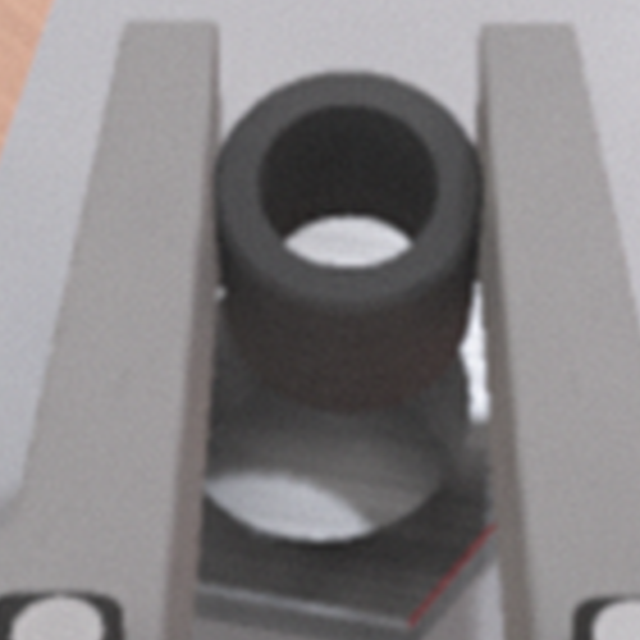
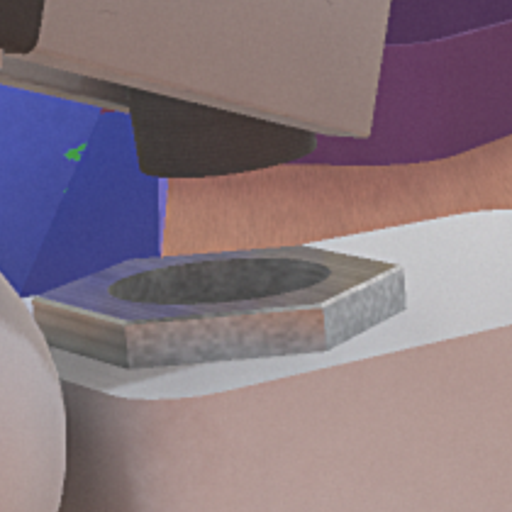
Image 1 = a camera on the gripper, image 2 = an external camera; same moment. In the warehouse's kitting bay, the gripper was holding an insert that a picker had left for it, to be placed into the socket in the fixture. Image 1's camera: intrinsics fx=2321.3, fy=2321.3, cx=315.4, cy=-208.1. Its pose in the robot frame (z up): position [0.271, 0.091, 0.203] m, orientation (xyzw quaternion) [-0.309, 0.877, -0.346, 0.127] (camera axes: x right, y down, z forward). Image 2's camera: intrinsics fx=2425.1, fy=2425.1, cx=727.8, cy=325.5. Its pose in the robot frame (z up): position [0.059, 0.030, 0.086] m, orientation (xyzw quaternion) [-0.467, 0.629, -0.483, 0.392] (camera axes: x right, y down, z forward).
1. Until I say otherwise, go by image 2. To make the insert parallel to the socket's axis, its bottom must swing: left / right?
Left

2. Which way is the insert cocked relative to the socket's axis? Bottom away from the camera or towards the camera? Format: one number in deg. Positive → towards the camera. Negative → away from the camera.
-3.1

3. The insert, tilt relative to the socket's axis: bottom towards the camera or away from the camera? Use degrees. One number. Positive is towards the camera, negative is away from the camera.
-3.1

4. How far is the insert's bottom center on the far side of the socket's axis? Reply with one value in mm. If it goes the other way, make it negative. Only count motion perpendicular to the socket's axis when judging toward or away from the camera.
-1.1

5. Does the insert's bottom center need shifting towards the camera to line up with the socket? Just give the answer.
No
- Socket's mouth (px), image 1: [320, 394]
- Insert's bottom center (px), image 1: [348, 293]
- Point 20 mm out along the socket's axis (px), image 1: [318, 261]
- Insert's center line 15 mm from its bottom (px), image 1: [348, 199]
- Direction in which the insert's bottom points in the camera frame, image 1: [0.01, 0.62, 0.78]
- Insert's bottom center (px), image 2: [228, 156]
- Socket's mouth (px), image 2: [220, 280]
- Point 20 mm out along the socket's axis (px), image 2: [203, 102]
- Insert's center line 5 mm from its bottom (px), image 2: [221, 112]
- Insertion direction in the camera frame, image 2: [0.04, 0.97, 0.23]
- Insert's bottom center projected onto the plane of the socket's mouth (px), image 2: [240, 280]
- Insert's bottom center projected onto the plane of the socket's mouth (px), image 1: [348, 384]

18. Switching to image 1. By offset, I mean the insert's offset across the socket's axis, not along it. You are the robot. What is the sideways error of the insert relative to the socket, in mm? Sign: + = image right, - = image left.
+2.2 mm

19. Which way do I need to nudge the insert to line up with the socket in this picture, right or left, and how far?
Left, 2.2 mm
